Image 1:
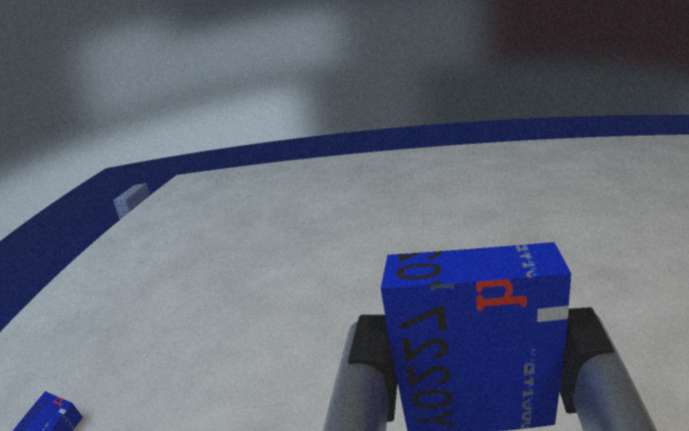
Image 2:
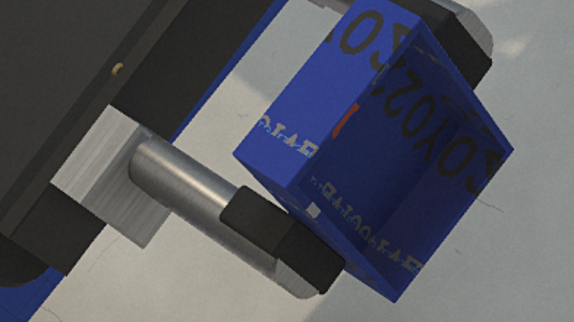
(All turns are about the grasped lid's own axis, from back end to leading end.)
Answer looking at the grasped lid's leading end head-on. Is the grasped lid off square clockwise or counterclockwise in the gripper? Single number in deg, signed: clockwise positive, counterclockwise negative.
3
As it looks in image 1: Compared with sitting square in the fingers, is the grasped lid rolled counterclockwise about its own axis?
Yes
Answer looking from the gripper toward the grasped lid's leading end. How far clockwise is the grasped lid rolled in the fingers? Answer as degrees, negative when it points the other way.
-3
